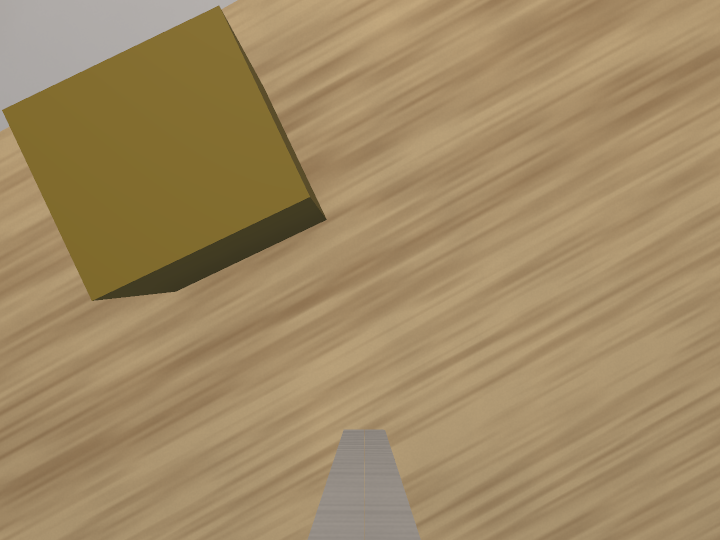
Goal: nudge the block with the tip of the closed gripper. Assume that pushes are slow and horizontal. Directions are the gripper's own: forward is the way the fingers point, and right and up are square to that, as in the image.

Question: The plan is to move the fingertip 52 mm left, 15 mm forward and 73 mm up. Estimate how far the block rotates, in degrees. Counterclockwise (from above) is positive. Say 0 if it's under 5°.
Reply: 0

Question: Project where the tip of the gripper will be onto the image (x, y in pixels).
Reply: (195, 194)
